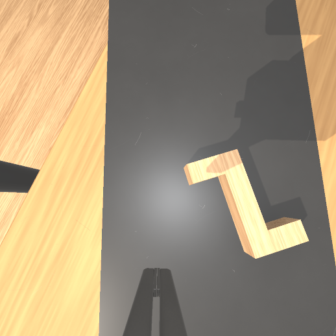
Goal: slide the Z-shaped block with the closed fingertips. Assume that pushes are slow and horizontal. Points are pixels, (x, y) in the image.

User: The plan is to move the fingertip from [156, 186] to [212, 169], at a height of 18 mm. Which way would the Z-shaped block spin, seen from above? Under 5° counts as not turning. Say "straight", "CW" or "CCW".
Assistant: CW
